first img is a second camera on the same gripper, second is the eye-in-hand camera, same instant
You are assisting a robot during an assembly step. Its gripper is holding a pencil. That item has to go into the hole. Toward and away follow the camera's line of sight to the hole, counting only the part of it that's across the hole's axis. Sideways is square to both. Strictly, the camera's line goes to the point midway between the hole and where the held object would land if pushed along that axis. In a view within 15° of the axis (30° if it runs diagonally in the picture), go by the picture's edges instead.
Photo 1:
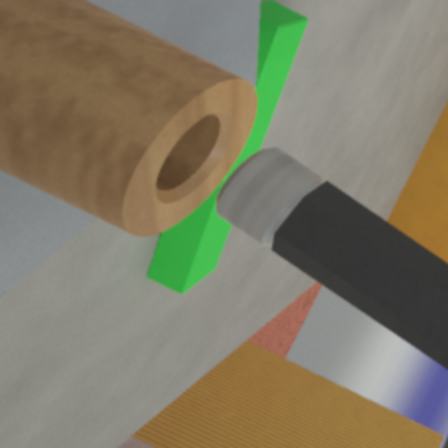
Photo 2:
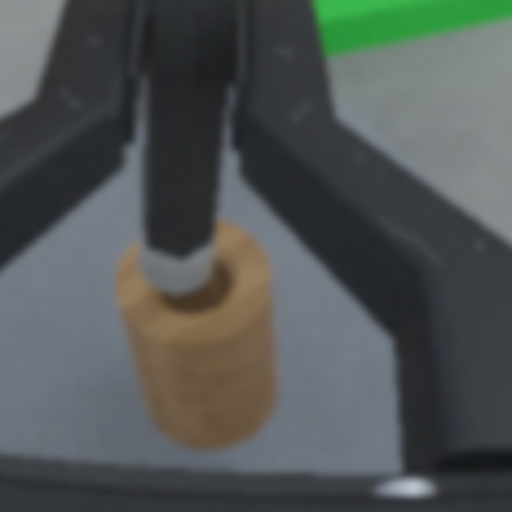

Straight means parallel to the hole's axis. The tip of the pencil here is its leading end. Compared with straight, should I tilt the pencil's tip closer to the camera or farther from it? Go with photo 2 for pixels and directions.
Closer to the camera.

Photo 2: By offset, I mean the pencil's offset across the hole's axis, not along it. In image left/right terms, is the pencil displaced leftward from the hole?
Yes

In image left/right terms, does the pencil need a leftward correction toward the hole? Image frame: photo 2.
No

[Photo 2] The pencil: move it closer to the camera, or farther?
Farther

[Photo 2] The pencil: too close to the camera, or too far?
Too close

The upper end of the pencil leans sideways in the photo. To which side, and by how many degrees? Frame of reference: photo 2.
Right, 8°

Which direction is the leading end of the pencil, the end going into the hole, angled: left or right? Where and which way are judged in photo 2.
left

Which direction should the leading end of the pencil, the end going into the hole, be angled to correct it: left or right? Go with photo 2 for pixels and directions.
right
